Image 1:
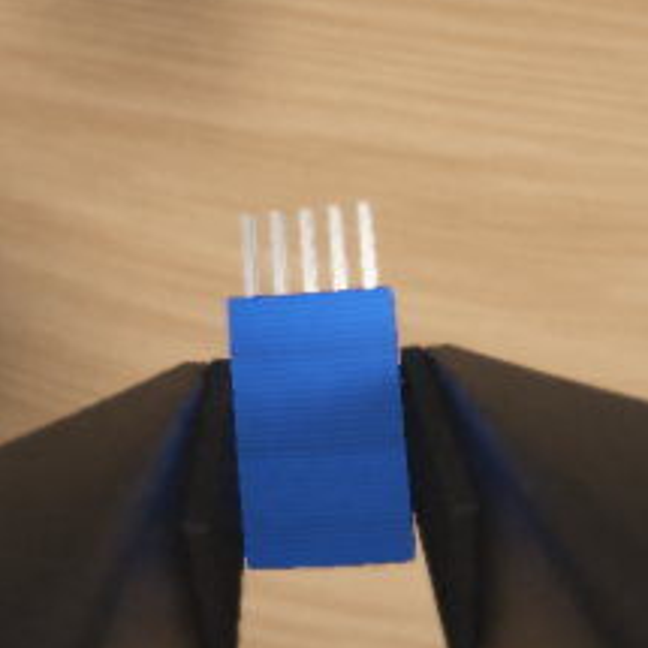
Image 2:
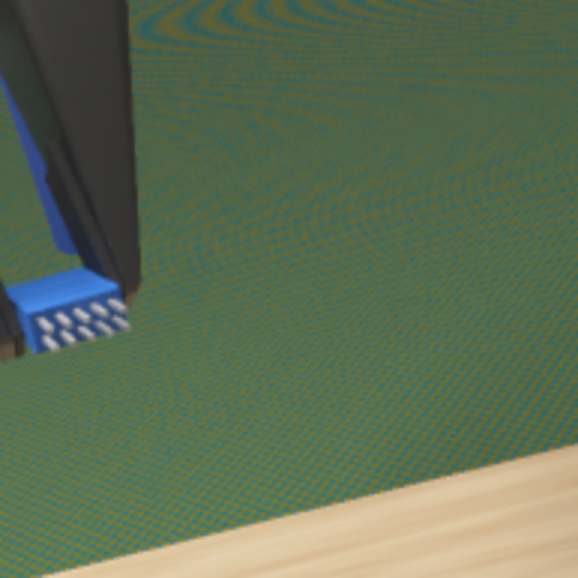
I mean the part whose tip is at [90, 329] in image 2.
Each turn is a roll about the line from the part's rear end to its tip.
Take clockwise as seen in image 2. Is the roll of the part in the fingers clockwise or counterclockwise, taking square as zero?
clockwise
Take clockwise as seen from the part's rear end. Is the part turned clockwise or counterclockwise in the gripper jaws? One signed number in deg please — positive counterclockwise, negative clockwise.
7
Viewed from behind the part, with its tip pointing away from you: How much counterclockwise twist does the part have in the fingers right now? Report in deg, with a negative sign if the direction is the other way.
7
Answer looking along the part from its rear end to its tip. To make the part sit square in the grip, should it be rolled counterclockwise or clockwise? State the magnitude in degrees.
7° clockwise
